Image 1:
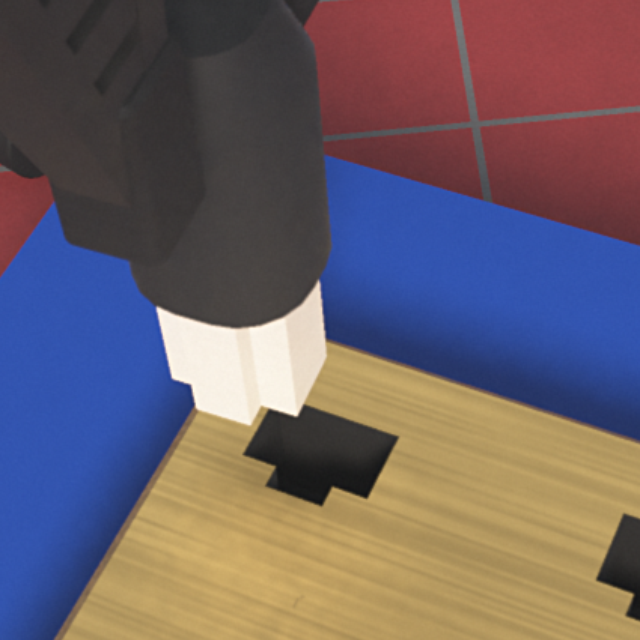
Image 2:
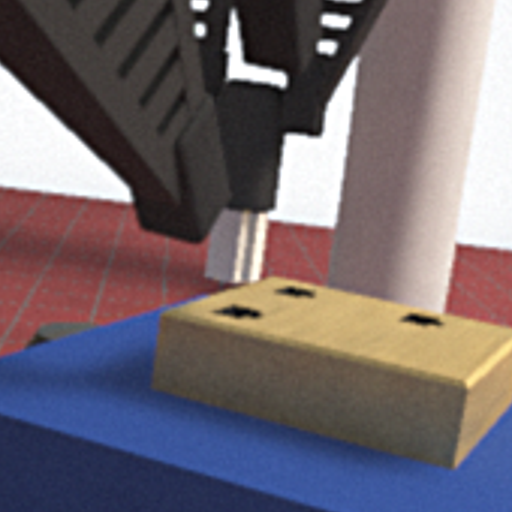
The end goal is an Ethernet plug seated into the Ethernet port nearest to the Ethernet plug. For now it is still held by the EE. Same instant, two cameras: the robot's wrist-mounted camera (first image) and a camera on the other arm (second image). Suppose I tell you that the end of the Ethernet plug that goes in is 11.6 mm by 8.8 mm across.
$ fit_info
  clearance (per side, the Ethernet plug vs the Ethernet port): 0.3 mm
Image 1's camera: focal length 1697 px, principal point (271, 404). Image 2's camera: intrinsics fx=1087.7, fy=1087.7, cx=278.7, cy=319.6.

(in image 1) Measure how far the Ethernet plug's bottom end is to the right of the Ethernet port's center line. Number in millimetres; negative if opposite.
-5.3
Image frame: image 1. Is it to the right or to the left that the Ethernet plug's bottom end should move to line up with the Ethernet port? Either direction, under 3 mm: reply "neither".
right
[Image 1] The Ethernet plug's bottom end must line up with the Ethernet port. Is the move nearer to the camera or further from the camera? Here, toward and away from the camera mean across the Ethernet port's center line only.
nearer
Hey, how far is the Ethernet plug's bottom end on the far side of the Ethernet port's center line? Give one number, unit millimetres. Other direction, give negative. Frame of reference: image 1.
3.1
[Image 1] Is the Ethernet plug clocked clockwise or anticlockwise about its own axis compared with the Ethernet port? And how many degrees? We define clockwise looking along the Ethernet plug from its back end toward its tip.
anticlockwise, 2°
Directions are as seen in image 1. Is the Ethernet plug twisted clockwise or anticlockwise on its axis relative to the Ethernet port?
anticlockwise
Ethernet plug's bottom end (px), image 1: (249, 369)
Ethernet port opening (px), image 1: (320, 445)
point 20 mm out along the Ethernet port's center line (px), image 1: (305, 305)
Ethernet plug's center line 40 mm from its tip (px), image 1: (193, 14)
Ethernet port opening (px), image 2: (236, 311)
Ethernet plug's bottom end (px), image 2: (230, 277)
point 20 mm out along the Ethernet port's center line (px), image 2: (248, 221)
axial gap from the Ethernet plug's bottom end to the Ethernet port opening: 8.6 mm
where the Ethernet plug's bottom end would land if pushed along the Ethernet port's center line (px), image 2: (225, 316)
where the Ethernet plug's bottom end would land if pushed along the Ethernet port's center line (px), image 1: (258, 425)
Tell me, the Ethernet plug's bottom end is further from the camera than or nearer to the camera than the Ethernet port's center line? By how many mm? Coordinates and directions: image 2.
nearer, 5.6 mm
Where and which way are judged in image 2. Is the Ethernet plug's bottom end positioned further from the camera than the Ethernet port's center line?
no
